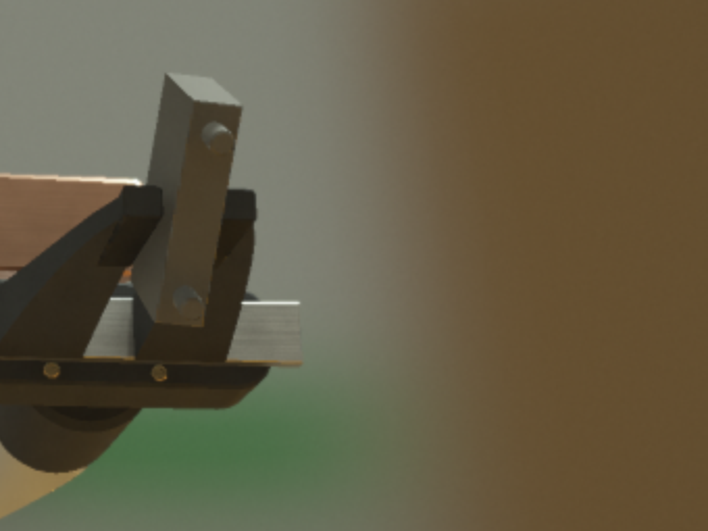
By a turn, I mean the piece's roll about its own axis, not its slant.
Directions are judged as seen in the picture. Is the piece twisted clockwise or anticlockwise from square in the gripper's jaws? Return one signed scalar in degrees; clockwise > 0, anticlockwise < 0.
5

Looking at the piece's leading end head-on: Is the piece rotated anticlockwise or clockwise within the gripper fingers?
Clockwise

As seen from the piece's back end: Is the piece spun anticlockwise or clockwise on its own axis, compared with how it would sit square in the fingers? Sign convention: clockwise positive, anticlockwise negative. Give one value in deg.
-5
